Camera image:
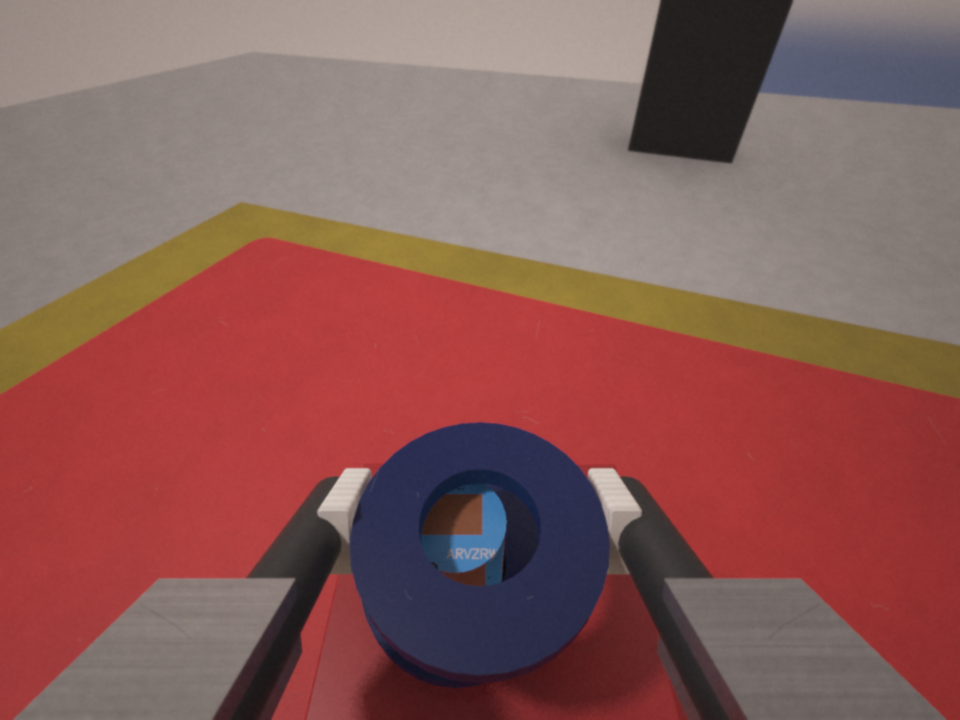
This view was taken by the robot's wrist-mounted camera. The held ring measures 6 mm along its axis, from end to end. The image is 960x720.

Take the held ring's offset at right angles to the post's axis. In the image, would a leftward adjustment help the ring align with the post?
Yes
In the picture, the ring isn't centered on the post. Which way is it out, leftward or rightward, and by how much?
Rightward, 5.6 mm
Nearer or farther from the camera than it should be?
nearer
